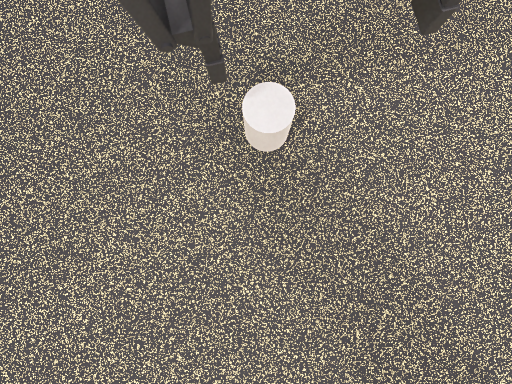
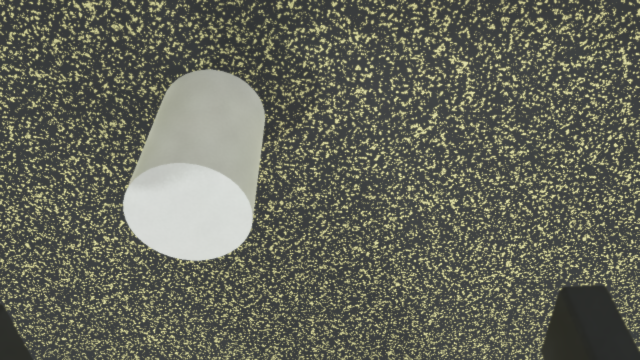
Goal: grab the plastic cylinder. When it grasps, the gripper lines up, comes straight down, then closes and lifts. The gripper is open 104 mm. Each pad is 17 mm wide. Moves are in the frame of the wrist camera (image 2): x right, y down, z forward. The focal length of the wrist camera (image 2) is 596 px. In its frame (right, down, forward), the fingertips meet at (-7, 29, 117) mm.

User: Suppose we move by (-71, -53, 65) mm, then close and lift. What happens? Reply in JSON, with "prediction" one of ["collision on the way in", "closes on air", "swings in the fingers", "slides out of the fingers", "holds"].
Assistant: {"prediction": "collision on the way in"}
